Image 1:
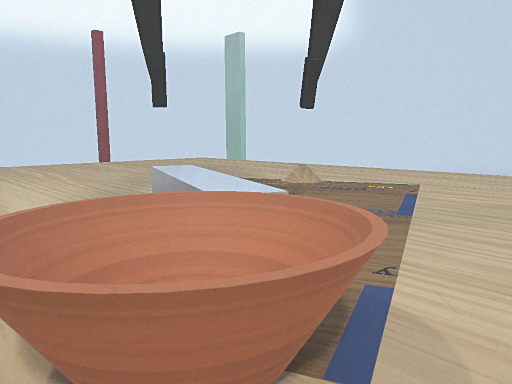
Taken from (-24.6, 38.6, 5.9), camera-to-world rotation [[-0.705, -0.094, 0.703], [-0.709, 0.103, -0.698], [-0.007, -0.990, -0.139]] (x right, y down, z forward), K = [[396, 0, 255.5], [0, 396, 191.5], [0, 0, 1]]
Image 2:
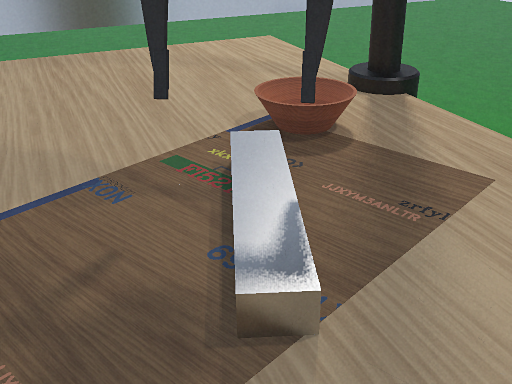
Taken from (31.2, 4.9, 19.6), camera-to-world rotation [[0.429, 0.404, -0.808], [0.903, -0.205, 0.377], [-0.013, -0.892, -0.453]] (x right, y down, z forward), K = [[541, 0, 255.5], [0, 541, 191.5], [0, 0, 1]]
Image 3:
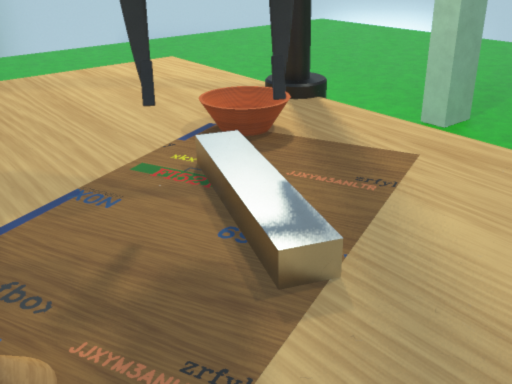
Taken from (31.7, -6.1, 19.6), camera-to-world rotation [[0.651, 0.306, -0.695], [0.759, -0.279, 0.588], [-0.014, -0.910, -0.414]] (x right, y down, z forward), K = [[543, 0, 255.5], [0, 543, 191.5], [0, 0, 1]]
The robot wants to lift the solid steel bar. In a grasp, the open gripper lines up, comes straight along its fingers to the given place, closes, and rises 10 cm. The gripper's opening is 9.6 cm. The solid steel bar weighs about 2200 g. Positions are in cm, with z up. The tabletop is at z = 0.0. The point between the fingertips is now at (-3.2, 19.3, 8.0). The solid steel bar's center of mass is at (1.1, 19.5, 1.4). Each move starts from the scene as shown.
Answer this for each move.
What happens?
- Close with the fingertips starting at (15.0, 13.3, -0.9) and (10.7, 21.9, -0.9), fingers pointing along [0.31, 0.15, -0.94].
A finger hits the table on the way in.
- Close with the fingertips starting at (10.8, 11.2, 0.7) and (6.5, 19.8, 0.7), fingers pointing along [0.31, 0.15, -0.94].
A finger hits the solid steel bar on the way in.
